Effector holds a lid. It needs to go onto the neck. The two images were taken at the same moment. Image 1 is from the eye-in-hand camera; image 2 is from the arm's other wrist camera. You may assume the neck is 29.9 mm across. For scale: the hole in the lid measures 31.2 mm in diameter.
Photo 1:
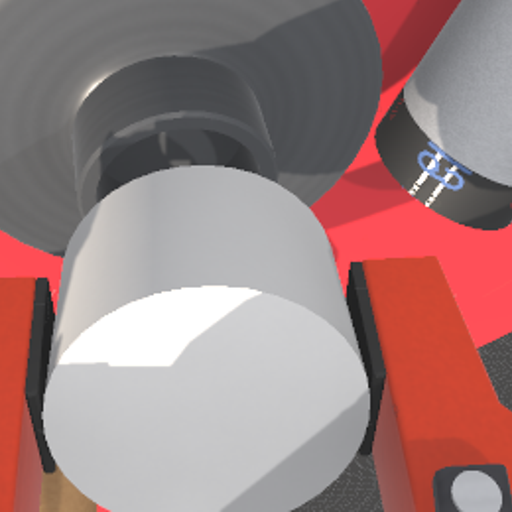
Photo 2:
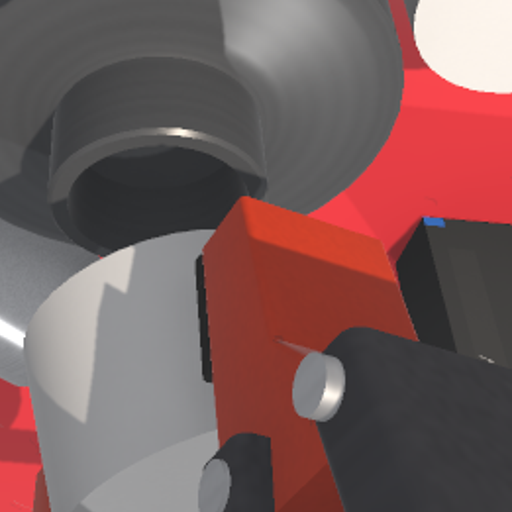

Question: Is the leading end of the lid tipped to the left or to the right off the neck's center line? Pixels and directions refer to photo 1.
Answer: right

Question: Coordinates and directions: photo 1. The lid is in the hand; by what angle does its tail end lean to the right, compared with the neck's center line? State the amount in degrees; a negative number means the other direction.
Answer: -5

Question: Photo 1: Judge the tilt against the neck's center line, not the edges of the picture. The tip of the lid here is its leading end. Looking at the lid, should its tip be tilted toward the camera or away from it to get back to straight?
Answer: toward

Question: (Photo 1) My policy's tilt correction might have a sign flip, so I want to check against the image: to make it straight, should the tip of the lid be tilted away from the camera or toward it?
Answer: The tip should be tilted toward the camera.
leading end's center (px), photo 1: [198, 280]
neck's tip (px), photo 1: [179, 192]
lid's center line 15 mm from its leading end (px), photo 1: [203, 362]
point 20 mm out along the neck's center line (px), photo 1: [201, 301]
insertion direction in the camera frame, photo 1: [-0.16, -0.58, 0.80]
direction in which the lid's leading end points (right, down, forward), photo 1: [-0.04, -0.42, 0.91]
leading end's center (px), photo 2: [168, 319]
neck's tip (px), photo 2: [158, 205]
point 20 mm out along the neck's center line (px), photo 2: [161, 337]
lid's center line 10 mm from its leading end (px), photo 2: [189, 392]
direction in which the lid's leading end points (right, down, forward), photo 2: [-0.27, -0.69, 0.67]
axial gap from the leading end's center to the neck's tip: 17.3 mm
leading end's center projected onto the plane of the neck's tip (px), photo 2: [164, 207]
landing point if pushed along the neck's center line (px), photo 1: [180, 187]
